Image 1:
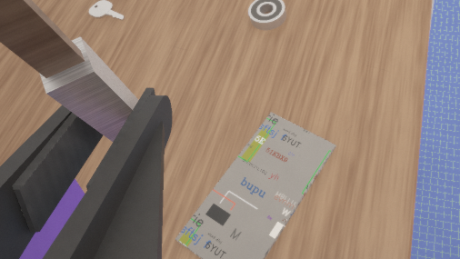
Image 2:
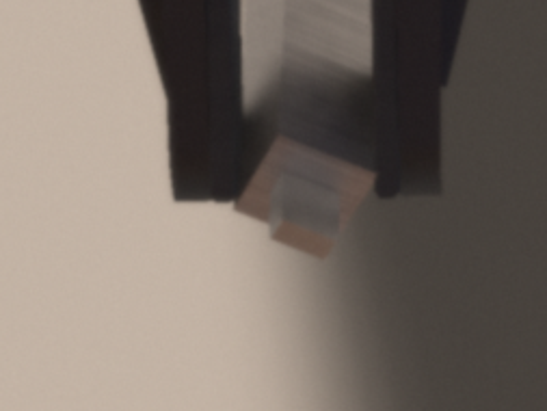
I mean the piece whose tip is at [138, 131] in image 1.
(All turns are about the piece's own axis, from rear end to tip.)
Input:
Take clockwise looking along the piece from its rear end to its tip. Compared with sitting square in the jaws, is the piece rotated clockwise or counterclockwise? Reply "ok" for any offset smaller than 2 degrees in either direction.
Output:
counterclockwise

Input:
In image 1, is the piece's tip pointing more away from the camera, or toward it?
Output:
away
